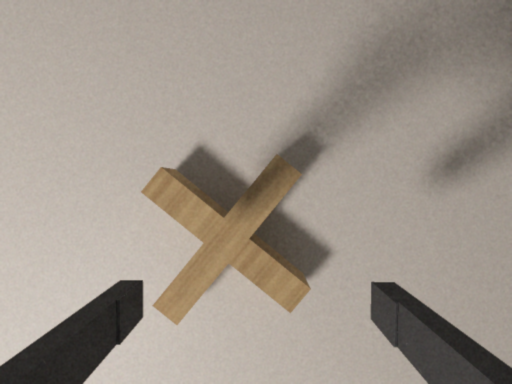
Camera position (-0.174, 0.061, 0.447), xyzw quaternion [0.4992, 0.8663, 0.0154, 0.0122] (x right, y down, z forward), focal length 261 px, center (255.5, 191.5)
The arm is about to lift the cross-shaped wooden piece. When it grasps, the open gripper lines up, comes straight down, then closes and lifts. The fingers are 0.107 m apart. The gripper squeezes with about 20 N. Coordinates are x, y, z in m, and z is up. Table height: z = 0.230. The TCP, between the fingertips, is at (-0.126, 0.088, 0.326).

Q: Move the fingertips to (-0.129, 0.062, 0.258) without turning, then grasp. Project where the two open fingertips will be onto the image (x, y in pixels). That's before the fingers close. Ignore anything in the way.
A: (155, 234) and (301, 235)

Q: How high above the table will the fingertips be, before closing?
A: 0.028 m

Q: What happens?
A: It's held firmly, and lifts cleanly.
